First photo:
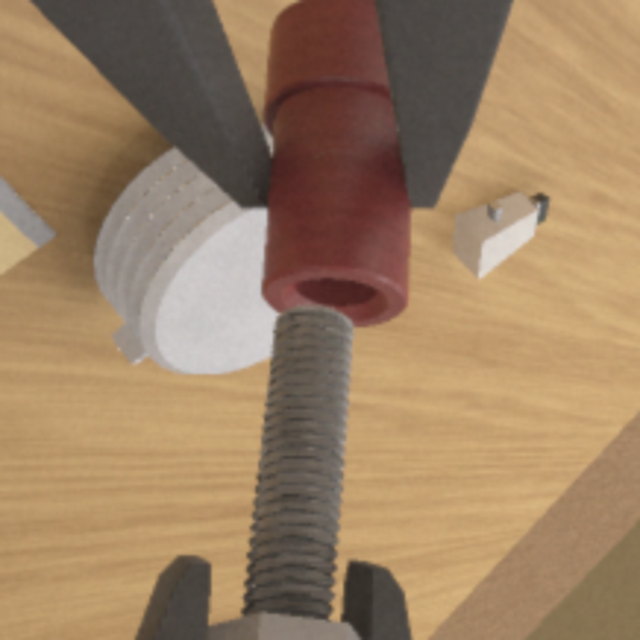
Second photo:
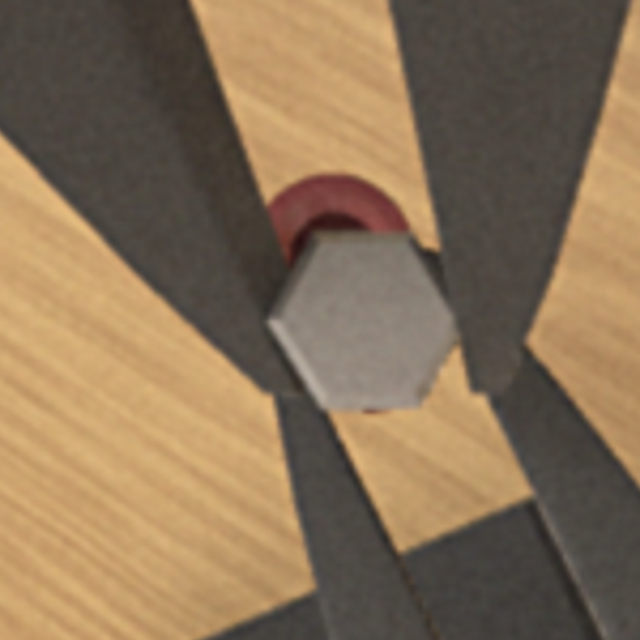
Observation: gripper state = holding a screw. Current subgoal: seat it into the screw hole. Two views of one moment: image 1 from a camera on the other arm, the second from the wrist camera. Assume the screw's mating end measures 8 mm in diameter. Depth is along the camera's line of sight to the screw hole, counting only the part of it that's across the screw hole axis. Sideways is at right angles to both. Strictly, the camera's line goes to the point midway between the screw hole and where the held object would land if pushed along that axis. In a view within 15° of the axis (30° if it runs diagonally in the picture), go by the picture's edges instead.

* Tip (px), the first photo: (314, 325)
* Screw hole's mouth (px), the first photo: (335, 301)
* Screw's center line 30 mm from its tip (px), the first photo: (287, 619)
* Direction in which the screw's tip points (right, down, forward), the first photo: [0.00, -0.88, 0.48]
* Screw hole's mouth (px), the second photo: (333, 251)
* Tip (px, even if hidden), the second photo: (382, 358)
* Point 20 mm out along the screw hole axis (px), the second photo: (304, 185)
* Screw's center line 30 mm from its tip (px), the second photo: (371, 330)
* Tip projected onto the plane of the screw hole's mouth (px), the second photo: (391, 378)
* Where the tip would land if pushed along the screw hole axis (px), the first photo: (320, 243)
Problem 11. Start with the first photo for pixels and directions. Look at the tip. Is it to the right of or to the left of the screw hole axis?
Left
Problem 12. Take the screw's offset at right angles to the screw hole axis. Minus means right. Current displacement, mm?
2 mm
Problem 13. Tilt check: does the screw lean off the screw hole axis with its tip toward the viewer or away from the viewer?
Away
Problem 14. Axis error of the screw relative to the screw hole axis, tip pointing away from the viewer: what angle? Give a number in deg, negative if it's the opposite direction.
9.6
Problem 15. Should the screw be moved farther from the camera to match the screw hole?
Yes
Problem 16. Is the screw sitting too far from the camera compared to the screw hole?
No
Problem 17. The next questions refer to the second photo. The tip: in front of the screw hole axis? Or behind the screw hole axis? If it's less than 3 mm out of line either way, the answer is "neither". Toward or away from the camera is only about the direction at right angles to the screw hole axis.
In front
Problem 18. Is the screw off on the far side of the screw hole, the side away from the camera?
No
